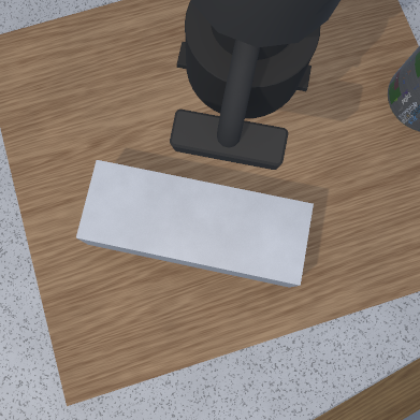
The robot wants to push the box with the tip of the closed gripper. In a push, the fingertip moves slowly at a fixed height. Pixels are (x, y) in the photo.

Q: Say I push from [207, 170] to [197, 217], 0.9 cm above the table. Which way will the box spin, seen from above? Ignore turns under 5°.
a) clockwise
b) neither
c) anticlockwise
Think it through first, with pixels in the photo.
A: In the photo, it goes mostly down.
The center of mass is at [195, 225].
The push's line passes through the center of mass.
Pushing down, through the center of mass, slides it with almost no turn.
Answer: b
